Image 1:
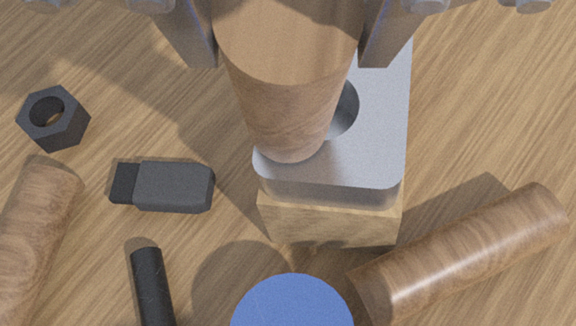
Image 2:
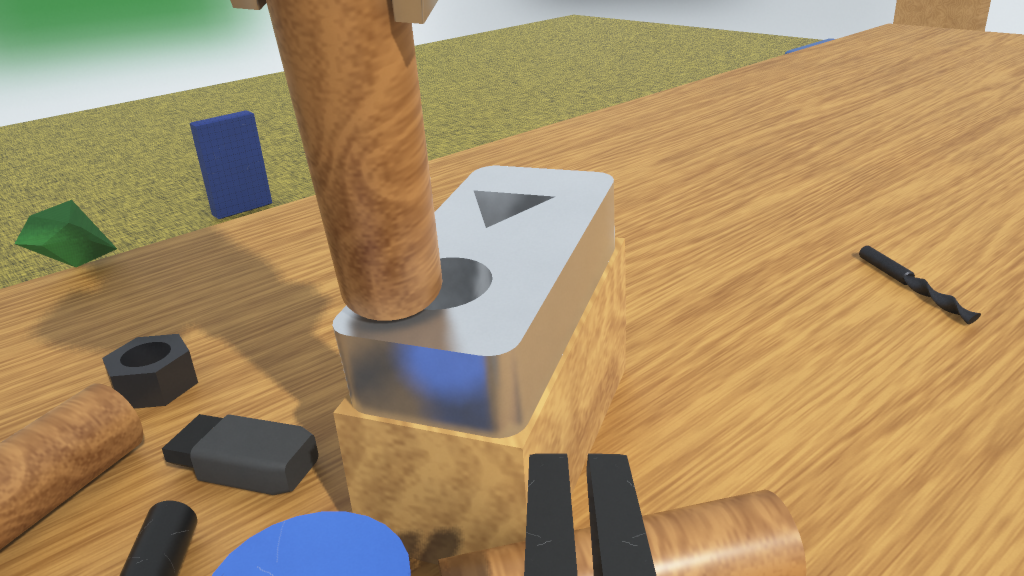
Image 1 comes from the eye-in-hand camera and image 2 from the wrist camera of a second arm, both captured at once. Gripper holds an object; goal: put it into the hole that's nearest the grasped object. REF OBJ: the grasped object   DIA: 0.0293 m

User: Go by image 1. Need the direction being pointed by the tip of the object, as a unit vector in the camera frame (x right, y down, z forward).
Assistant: [0.00, 0.15, 0.99]
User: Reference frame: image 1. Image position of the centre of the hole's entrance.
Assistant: (320, 104)
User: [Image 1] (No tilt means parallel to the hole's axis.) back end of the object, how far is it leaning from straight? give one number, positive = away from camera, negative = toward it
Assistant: -14°
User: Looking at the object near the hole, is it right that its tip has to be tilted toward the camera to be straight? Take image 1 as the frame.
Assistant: Yes
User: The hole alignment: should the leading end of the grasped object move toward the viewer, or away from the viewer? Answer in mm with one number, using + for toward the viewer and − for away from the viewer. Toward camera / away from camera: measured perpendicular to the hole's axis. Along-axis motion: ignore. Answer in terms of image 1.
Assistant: -8.0
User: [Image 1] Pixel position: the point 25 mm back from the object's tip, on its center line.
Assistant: (288, 106)
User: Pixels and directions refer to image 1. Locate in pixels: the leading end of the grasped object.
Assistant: (288, 123)
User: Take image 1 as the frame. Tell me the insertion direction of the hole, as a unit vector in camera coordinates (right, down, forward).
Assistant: [0.11, 0.37, 0.92]
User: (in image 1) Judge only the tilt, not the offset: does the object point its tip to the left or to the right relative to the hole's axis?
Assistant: left
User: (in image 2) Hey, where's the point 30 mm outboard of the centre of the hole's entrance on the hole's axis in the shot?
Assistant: (428, 190)
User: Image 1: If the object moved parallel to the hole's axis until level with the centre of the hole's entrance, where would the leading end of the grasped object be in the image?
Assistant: (289, 130)
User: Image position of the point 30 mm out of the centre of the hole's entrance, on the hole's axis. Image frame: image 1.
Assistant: (314, 62)
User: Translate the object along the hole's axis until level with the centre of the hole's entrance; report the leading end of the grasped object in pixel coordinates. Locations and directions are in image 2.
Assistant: (394, 298)
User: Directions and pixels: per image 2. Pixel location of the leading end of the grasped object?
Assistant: (391, 282)
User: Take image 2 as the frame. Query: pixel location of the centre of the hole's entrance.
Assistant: (442, 282)
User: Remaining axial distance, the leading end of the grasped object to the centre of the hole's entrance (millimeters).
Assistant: 5.4 mm
